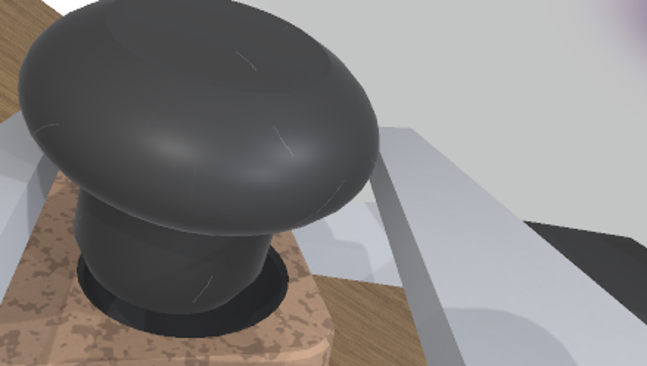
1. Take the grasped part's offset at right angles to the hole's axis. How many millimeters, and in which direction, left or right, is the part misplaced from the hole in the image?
3.0 mm, left
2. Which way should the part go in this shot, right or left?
It should go right.
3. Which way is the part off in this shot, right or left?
It's off to the left.
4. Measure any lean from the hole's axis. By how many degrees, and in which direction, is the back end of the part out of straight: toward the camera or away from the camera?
4°, toward the camera
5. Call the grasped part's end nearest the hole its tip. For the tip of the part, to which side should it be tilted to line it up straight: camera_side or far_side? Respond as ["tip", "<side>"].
["tip", "camera_side"]
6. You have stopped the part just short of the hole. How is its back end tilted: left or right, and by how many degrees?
Right, 8°
